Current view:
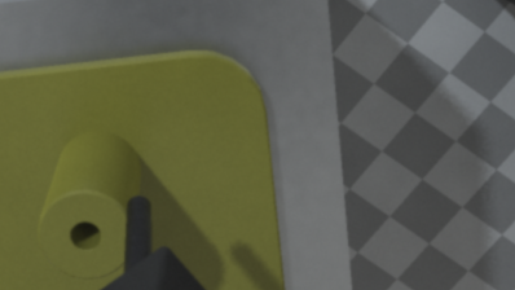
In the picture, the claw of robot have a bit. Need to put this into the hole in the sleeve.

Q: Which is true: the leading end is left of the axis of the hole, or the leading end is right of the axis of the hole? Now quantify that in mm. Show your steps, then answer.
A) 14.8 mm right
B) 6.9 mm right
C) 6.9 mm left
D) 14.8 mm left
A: Leading end at (139, 205), hole at (85, 236)
Gap along the axis ≈ 2.1 mm
Pushed straight in, it lands at (139, 199)
Its miss has a component of 47.8 px right
Scale that way ≈ 6.92 px/mm
Offset = 47.8 / 6.92 = 6.9 mm
Answer: B
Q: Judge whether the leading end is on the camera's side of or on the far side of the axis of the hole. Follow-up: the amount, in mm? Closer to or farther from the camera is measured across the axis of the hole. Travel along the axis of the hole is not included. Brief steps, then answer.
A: Leading end at (139, 205), hole at (85, 236)
Gap along the axis ≈ 2.1 mm
Pushed straight in, it lands at (139, 199)
Its miss has a component of 45.5 px towards the camera
Scale that way ≈ 6.3 px/mm
Offset = 45.5 / 6.3 = 7.2 mm
Answer: camera's side, 7.2 mm
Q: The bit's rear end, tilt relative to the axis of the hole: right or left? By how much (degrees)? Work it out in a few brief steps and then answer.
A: Leading end at (139, 205)
10 mm back along its center line: (138, 243)
If it were straight, that would be at (135, 240)
The difference has a component of 3.0 px right
At about 7.72 px/mm, that's 3.0 / 7.72 = 0.4 mm
Its rear end leans asin(0.4 / 10) = 2° that way, so its leading end points left
Answer: right, 2°
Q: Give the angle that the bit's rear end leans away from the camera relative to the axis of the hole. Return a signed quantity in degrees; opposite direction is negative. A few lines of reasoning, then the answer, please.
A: If it were straight, the bit would be seen about 26° from end-on
It's seen about 29° from end-on
Its rear end leans 29 - 26 = 3° away from the camera, so its leading end points towards the camera
Answer: 3
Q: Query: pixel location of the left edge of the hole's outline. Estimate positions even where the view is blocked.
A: (70, 233)
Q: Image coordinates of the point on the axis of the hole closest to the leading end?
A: (84, 243)
